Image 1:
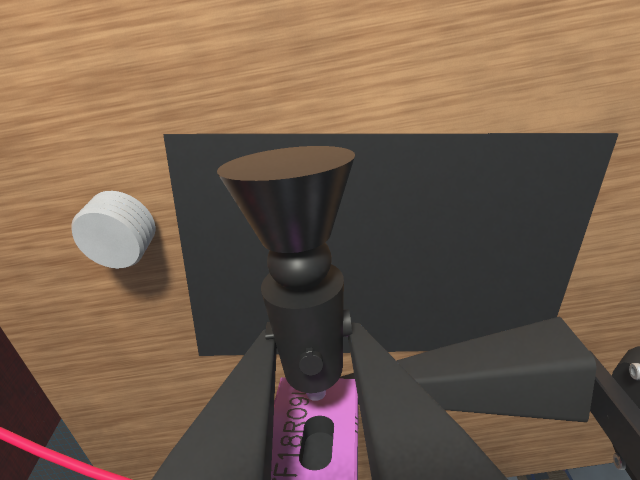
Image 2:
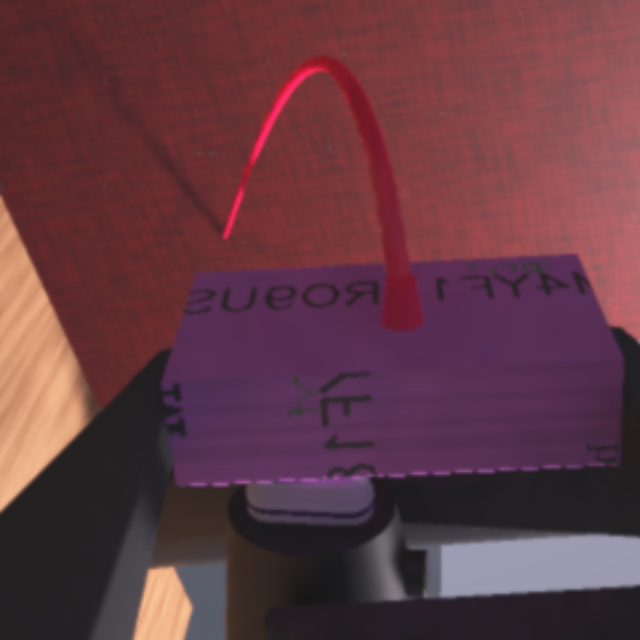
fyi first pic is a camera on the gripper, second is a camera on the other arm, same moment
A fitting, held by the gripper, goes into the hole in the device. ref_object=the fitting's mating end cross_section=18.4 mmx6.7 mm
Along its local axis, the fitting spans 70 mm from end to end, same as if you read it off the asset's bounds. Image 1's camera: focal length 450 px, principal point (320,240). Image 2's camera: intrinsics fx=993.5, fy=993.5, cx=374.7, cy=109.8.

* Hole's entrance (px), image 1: (317,440)
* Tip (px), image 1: (315,384)
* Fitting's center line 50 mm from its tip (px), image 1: (296,234)
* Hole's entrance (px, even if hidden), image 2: (407,421)
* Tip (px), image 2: (307,470)
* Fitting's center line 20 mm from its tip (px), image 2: (319,574)
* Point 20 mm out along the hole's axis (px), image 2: (412,538)
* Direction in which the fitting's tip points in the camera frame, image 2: [-0.06, -0.92, -0.39]
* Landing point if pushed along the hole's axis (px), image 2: (302,420)
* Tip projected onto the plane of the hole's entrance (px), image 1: (316,406)
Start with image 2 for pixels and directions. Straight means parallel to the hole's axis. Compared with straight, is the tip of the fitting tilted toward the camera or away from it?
The tip is tilted 4° toward the camera.
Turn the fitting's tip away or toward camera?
away
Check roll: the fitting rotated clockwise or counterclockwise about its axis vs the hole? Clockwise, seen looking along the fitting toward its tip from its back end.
Counterclockwise
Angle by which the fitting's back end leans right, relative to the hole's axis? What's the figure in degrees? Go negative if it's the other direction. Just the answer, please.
1
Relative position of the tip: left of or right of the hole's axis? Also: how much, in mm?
Left, 14.3 mm
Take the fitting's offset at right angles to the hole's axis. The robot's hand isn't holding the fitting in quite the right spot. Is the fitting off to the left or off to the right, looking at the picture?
It's off to the left.
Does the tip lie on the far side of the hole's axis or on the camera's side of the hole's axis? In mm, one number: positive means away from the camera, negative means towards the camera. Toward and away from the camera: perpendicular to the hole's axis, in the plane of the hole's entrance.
2.1
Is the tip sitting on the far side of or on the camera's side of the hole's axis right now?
Far side
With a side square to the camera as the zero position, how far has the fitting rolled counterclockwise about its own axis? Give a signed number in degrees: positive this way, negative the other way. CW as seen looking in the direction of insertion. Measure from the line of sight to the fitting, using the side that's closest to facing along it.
15
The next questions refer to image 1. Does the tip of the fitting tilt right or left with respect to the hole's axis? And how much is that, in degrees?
Right, 4°
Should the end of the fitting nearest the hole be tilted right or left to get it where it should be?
left
